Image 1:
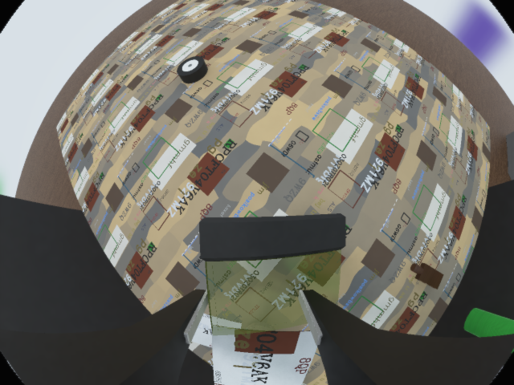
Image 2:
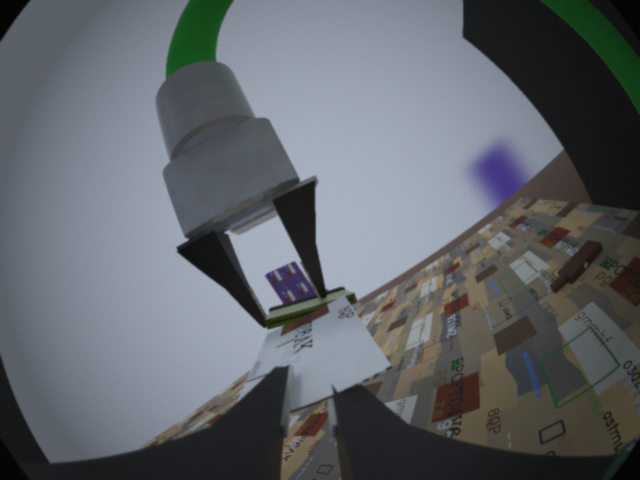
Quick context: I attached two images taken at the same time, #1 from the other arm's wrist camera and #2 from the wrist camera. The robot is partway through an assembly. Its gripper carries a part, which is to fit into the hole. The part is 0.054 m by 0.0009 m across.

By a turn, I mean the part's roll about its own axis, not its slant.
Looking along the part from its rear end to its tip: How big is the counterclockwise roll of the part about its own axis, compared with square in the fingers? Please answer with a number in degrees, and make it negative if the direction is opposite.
+27
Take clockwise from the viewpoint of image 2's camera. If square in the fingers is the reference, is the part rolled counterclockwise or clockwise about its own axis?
counterclockwise
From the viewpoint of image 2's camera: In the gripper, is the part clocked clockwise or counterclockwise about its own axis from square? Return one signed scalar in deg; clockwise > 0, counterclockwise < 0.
-27
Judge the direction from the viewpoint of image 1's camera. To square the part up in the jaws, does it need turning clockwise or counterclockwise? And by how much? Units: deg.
counterclockwise, 27°
